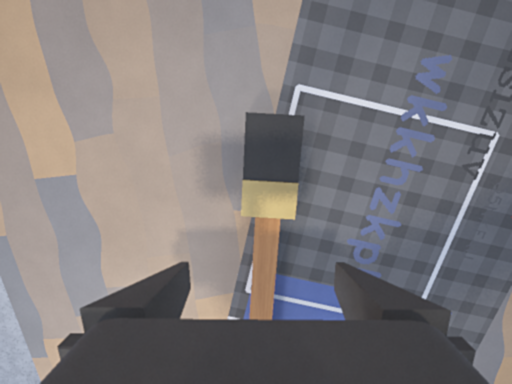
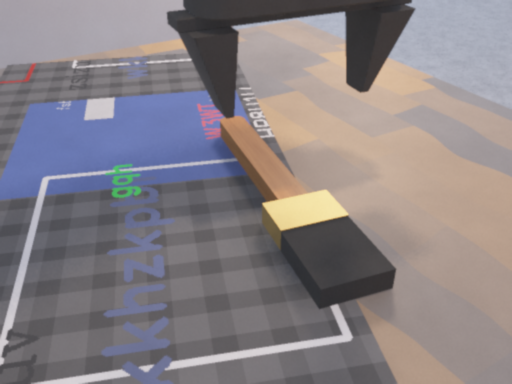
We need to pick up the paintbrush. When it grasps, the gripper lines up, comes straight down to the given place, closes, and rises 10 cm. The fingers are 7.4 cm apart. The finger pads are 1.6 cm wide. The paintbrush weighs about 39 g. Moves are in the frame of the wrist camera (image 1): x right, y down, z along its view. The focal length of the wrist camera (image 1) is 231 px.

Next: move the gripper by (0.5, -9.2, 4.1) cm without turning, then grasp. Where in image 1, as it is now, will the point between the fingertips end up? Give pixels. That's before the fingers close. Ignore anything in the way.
(266, 121)

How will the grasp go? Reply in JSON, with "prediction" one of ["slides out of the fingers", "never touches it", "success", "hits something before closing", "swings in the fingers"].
{"prediction": "success"}
